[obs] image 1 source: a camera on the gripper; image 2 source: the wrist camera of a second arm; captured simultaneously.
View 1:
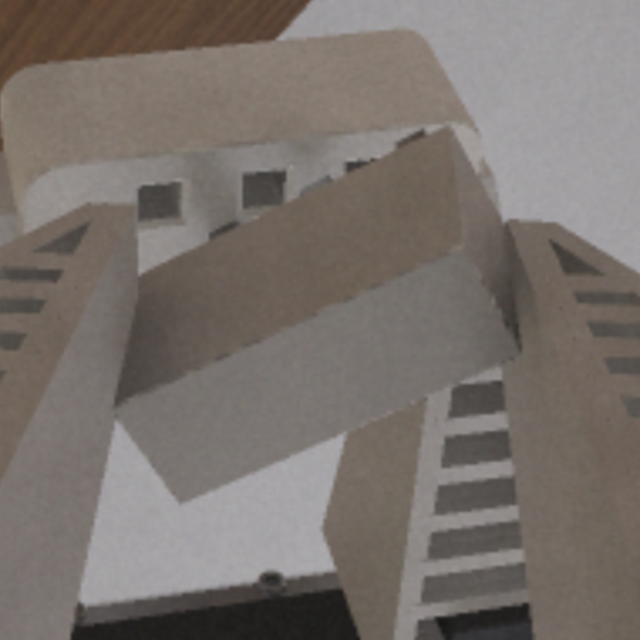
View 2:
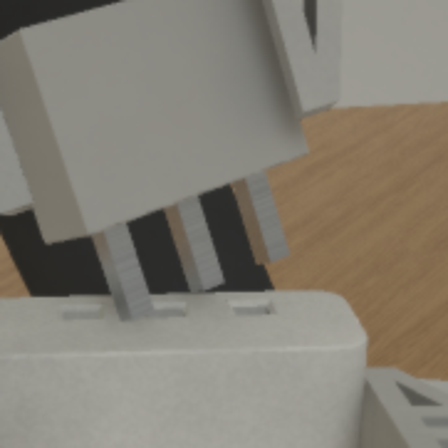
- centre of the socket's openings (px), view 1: (265, 192)
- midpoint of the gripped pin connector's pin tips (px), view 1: (322, 194)
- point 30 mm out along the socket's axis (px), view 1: (337, 373)
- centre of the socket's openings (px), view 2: (166, 309)
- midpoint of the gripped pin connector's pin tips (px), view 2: (207, 287)
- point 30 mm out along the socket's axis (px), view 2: (164, 89)
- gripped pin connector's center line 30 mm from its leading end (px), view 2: (140, 74)
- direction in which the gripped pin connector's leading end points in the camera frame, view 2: [0.31, 0.92, 0.23]
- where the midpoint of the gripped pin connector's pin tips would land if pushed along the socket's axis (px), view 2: (207, 306)
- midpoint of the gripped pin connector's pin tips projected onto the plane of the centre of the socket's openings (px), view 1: (315, 179)
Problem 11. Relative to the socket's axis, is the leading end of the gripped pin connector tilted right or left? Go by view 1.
right
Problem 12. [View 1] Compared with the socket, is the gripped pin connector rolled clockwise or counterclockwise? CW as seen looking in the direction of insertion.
counterclockwise
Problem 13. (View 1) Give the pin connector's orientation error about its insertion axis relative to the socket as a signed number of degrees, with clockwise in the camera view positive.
-31°
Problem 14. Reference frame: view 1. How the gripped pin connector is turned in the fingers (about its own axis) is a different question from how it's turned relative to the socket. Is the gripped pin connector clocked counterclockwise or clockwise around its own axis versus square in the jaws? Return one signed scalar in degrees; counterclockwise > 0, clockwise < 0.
31
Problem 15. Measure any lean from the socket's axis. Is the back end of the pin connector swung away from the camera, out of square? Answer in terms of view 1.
No
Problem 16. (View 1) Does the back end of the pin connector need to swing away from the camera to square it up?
Yes
